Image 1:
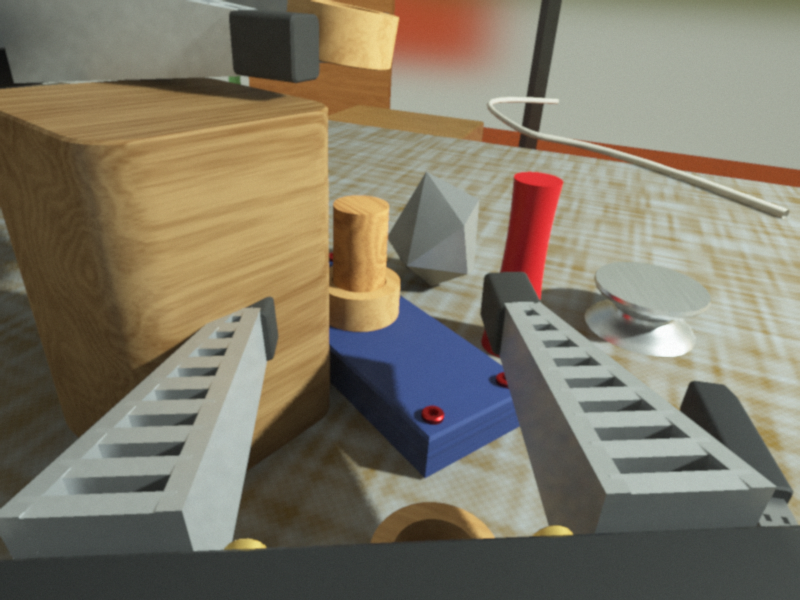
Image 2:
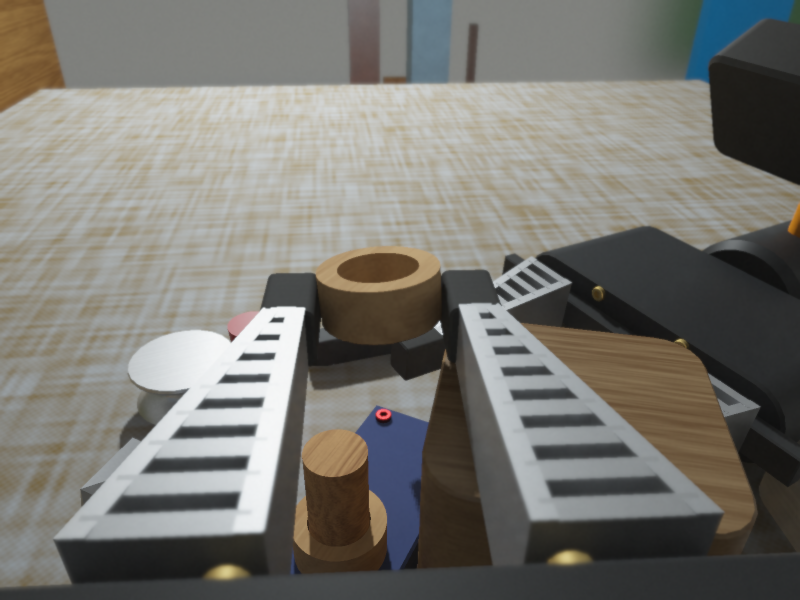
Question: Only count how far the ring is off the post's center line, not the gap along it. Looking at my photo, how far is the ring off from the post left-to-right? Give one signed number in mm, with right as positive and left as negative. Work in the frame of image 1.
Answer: -6.5 mm
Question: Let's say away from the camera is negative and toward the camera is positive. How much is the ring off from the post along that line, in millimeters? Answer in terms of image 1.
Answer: +9.4 mm
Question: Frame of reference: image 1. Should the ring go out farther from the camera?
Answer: Yes
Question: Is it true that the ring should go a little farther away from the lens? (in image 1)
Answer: Yes
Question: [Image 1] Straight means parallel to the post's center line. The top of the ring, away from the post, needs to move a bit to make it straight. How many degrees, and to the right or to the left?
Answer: 8° to the left
